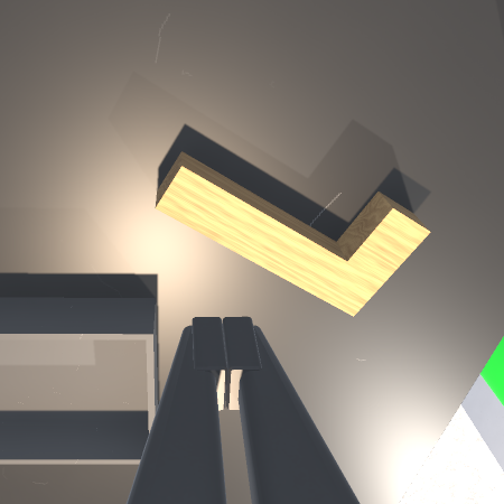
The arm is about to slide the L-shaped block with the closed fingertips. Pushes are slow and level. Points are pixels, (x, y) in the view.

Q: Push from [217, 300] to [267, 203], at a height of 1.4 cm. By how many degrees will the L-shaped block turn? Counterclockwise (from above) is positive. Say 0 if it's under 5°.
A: -30
